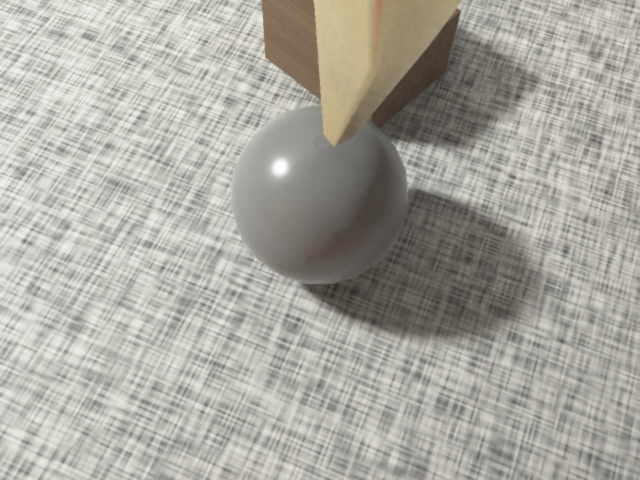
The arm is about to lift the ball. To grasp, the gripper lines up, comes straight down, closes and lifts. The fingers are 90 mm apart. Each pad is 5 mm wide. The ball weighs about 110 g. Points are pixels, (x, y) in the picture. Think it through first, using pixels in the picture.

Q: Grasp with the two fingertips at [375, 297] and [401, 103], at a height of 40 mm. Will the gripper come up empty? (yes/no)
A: Way in: clear.
The fingers overlap it by 19 mm from their tips.
They meet a corner or a slope.
That's too steep for friction to hold.
Answer: yes
